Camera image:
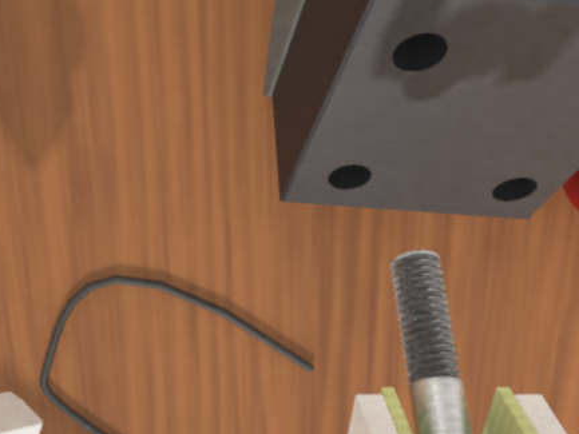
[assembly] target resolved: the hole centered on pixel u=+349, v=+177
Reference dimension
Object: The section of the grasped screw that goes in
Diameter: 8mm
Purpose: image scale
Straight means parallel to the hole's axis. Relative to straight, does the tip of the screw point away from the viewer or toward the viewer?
toward

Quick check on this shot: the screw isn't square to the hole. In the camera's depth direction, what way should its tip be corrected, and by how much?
Away from the camera, 4°

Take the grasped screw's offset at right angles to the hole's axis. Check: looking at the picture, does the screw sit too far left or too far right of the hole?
Too far right

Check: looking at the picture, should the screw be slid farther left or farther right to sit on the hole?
Farther left

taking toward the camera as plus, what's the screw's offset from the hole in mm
+15.5 mm

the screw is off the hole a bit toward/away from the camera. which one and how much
toward, 15.5 mm
